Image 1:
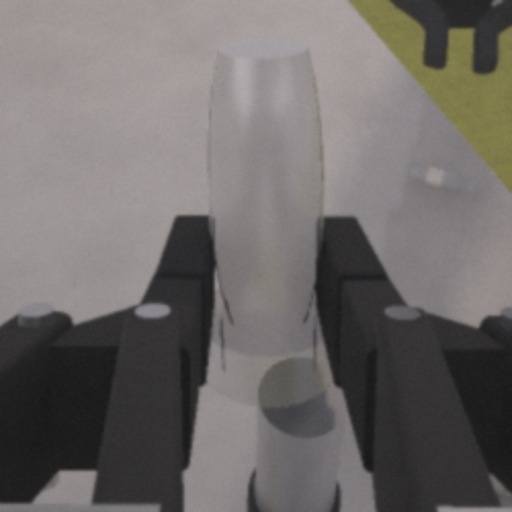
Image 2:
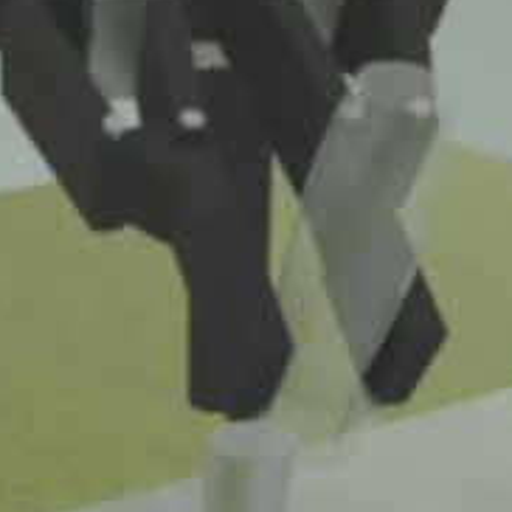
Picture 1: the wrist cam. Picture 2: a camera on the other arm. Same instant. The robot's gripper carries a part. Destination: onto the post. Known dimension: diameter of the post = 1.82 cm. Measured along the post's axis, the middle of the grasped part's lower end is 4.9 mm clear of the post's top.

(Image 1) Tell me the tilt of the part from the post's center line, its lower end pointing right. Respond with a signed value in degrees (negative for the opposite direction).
4
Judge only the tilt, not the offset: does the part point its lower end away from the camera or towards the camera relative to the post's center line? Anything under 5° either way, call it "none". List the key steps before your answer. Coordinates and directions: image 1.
If it were straight, the part would be seen about 36° from end-on
It's seen about 53° from end-on
Its back end leans 53 - 36 = 17° away from the camera, so its lower end points towards the camera
Answer: Towards
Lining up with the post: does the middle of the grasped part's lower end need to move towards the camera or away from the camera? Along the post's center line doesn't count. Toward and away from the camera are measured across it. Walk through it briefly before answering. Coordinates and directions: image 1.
Image 1: lower end at [269, 361], post at [303, 395]
Image 2: lower end at [293, 424], post at [251, 440]
Let g be the gap along the axis, d the offset away from image 1's camera, and s the offset to the right in image 1
s ≈ -7.3 mm
In image 1 it looks 5.6 mm out along the axis: 0.55 g + 0.83 d + 0.03 s = 5.6
In image 2 it looks 3.8 mm out along the axis: 0.9 g - 0.42 d - 0.12 s = 3.8
Solving: g = 5.0 mm, d = 3.7 mm
Answer: Towards
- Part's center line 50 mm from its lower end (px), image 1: [264, 126]
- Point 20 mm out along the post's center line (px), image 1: [309, 331]
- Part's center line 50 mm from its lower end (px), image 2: [375, 183]
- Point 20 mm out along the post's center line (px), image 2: [261, 345]
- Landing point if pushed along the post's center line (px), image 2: [291, 446]
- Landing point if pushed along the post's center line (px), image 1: [268, 375]
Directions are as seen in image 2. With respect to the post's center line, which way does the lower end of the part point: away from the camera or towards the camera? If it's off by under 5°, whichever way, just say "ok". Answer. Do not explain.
Away
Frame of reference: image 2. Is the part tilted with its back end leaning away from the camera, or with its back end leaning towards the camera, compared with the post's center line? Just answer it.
Towards
